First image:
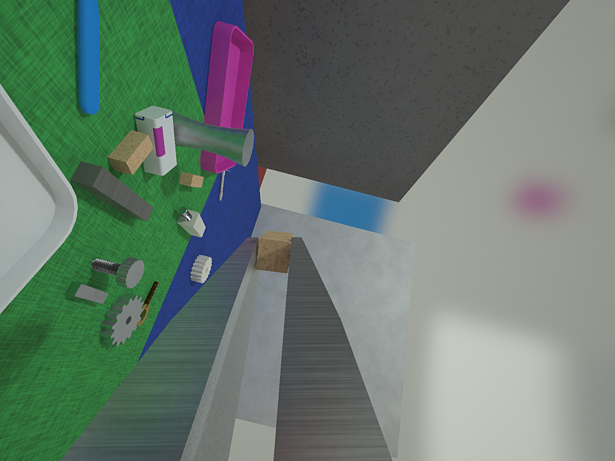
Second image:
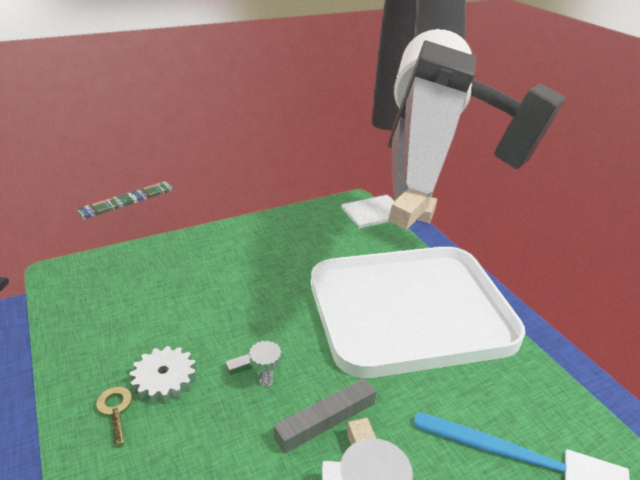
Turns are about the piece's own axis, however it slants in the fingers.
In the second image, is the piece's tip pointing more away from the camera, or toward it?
toward
